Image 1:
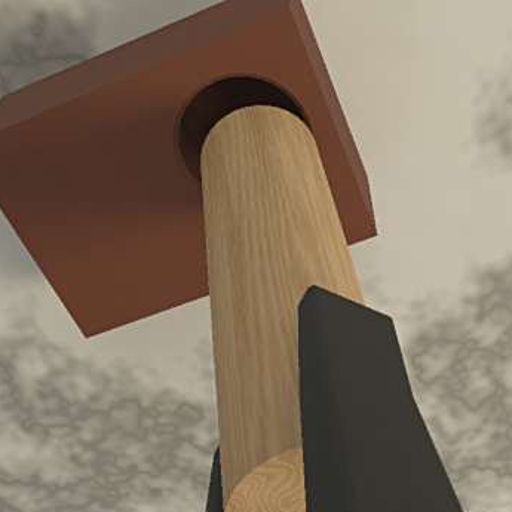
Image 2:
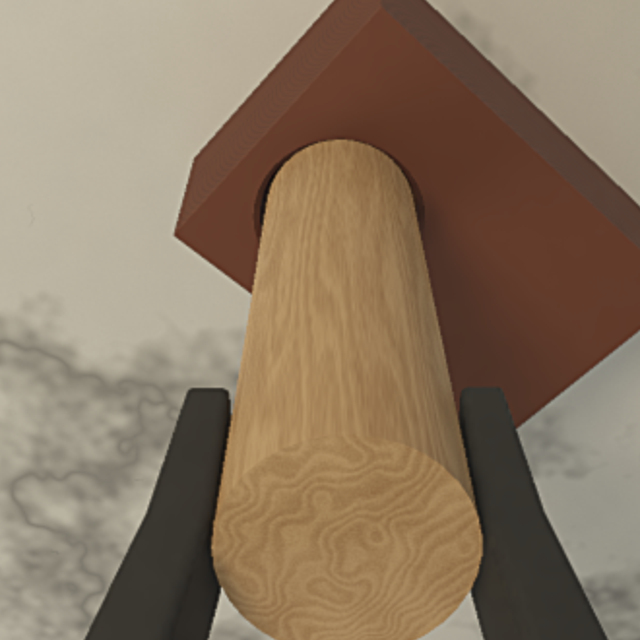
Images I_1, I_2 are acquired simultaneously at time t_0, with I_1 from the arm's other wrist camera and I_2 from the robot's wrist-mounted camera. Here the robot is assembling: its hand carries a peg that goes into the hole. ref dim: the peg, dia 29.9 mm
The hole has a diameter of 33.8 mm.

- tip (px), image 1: [259, 162]
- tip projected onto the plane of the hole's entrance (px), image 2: [340, 198]
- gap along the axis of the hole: 6.6 mm
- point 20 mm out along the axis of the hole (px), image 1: [239, 174]
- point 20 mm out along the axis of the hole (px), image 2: [339, 266]
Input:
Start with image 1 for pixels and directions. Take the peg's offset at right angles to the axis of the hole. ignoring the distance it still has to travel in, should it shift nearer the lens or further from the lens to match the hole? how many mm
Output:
nearer the lens, 1.8 mm
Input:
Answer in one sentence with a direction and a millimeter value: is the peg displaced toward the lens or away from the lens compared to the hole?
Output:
It is displaced 1.8 mm away from the lens.
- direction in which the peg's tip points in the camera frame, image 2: [-0.02, -0.46, 0.89]
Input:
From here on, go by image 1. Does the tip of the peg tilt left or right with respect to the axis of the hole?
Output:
left
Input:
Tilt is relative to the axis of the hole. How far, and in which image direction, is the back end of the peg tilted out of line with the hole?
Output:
7° to the right
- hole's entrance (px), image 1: [243, 143]
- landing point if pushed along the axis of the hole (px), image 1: [260, 152]
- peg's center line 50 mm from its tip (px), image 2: [342, 311]
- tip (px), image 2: [340, 212]
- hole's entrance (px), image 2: [339, 220]
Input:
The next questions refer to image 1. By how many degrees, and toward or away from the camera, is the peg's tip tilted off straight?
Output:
3 degrees, toward the camera.
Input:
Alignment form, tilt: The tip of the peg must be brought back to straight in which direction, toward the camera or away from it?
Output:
The tip must be brought back 3° away from the camera.
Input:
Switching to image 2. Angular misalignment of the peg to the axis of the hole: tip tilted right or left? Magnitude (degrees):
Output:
0°
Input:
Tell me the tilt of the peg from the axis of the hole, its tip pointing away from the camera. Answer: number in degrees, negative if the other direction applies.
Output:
8
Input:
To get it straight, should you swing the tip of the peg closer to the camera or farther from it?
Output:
closer
